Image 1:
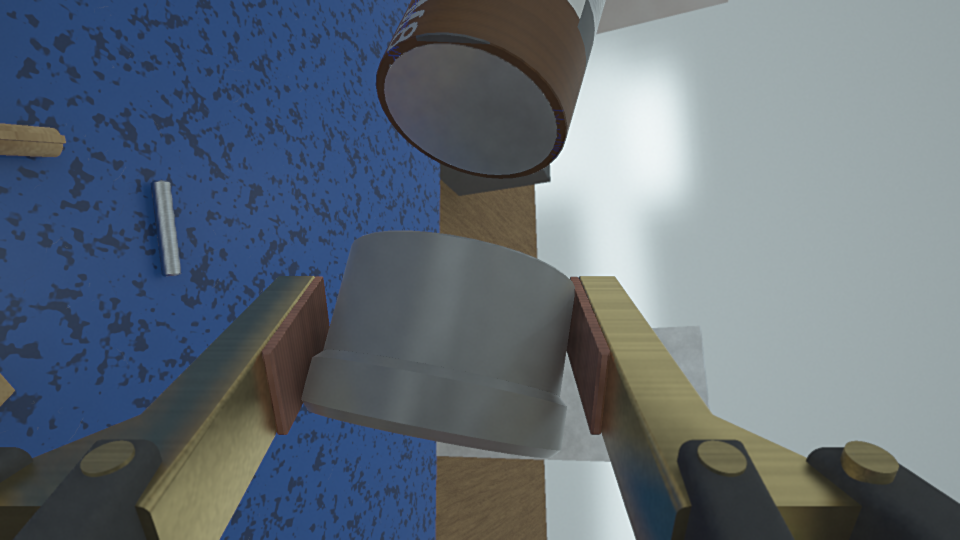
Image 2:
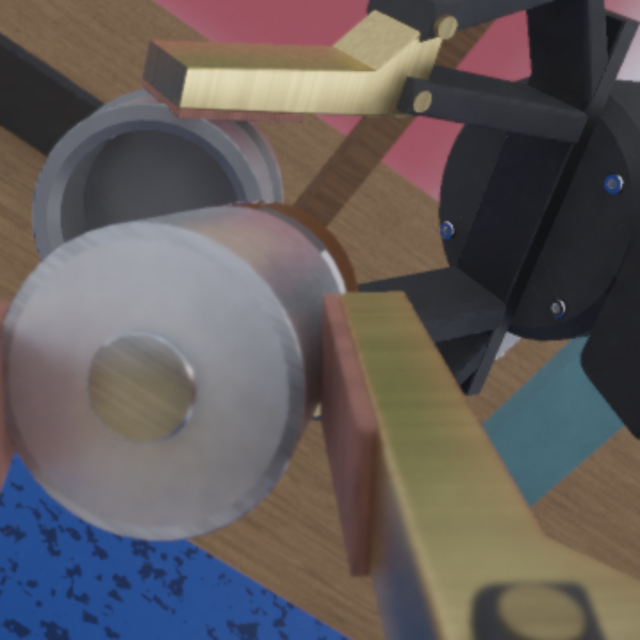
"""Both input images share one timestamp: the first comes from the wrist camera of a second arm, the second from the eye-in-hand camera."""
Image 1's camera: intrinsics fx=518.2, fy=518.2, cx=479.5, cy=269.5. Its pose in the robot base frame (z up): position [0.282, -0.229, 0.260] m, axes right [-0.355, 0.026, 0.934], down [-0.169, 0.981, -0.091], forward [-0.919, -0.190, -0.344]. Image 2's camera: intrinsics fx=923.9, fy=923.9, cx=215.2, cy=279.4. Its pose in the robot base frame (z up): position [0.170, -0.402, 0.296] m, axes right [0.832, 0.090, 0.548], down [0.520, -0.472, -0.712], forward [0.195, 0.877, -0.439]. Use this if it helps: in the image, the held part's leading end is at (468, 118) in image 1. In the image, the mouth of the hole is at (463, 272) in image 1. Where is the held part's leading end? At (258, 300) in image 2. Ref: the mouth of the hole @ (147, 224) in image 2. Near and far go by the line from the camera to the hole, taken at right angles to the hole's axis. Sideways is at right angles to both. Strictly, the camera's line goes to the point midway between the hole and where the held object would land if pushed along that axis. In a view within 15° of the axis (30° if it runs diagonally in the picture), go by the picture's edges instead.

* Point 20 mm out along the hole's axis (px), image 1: (481, 182)
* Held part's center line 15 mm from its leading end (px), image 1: (493, 55)
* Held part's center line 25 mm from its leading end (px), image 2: (224, 326)
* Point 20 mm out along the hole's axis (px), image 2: (124, 249)
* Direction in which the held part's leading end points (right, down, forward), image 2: [0.24, -0.12, 0.96]
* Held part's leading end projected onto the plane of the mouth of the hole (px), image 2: (266, 269)
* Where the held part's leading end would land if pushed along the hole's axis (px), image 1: (444, 230)
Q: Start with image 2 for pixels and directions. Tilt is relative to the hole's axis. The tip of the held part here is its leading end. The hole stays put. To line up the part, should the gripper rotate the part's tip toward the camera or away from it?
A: Rotate the tip 4° toward the camera.
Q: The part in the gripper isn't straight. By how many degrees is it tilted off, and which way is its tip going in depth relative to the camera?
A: 4°, tip away from the camera
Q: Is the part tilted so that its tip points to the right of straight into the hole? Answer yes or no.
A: yes
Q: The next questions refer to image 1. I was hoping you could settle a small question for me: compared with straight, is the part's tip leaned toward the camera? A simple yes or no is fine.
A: Yes
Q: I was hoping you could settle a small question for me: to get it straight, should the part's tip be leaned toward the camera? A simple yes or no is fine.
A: No
